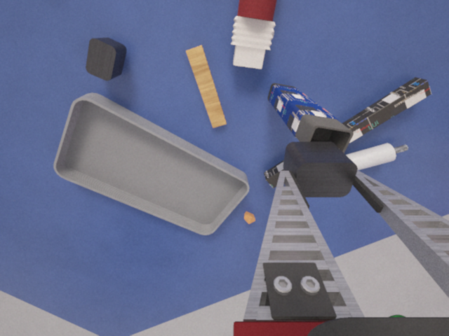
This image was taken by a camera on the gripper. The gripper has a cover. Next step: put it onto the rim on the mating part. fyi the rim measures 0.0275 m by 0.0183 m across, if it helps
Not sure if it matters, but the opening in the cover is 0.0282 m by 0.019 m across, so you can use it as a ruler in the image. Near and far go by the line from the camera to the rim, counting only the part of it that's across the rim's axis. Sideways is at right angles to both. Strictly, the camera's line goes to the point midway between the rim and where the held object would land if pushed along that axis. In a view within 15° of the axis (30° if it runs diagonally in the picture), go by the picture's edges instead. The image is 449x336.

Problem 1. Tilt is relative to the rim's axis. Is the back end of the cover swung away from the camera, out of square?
No

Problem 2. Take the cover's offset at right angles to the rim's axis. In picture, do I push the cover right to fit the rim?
Yes

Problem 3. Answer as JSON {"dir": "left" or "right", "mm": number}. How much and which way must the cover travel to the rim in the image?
{"dir": "right", "mm": 16.0}

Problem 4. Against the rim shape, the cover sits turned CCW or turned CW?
CCW

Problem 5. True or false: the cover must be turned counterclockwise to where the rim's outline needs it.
False
